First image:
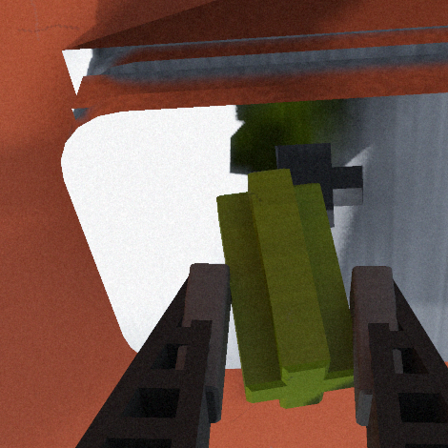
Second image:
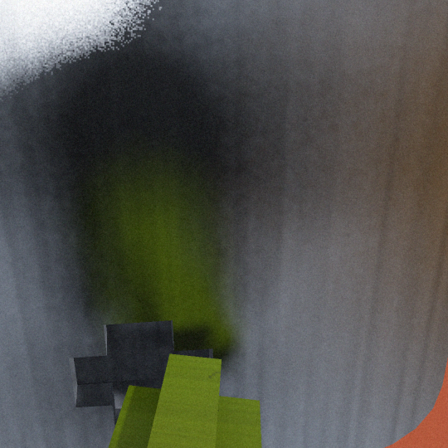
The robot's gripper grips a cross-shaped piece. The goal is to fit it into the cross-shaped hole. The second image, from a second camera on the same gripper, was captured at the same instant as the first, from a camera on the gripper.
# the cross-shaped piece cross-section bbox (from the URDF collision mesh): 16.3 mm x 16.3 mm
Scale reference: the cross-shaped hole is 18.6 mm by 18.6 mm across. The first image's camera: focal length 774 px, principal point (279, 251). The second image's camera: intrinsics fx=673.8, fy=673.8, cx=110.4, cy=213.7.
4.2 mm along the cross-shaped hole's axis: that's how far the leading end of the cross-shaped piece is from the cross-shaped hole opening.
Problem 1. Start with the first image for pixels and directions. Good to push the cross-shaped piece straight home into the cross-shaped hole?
Not yet. Swing the cross-shaped piece's rear end 11° left and 14° closer to the camera, pivoting on its leading end. Turn it 5° counterclockwise, as seen from its rear end. Move the cross-shaped piece 6 mm right and 2 mm farther from the camera. Then slide it straight in.
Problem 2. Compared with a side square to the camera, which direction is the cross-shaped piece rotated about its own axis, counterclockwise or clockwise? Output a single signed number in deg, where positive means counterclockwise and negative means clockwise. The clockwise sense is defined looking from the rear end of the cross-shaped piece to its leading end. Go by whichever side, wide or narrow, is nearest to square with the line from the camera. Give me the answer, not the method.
-6
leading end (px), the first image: (267, 197)
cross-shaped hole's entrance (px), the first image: (306, 188)
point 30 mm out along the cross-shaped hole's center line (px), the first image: (307, 335)
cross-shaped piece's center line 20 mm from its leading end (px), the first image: (289, 310)
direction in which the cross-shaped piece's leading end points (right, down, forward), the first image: [-0.17, -0.86, 0.48]
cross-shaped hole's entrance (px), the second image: (142, 378)
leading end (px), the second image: (192, 412)
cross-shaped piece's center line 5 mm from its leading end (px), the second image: (189, 434)
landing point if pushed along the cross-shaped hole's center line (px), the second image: (189, 389)
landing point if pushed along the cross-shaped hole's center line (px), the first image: (268, 180)
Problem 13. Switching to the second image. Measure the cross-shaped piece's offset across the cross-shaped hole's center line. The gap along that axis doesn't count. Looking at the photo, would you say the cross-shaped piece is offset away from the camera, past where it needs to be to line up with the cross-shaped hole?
Yes
